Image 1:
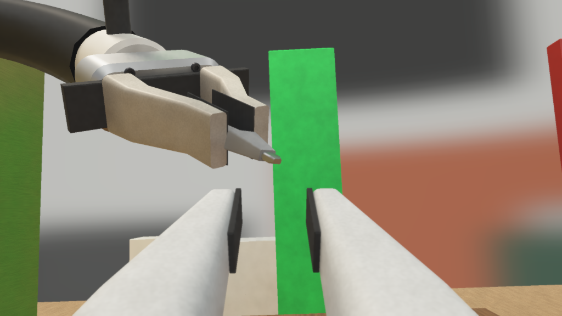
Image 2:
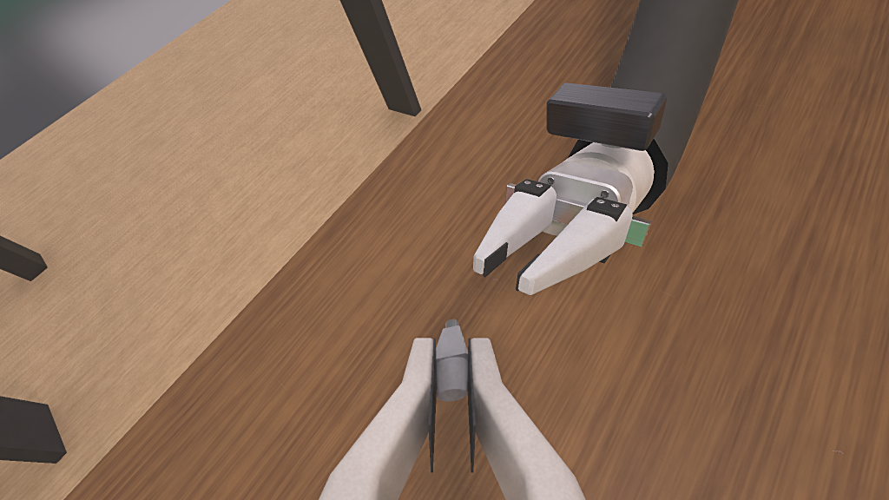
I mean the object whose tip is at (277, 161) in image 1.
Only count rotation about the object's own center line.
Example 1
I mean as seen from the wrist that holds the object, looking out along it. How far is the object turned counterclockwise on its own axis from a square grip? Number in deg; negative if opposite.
+15
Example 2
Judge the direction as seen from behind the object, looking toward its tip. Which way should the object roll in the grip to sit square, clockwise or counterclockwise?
clockwise
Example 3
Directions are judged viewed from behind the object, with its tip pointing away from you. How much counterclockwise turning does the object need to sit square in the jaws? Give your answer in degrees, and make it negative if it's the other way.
-15
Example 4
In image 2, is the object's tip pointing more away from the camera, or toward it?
away
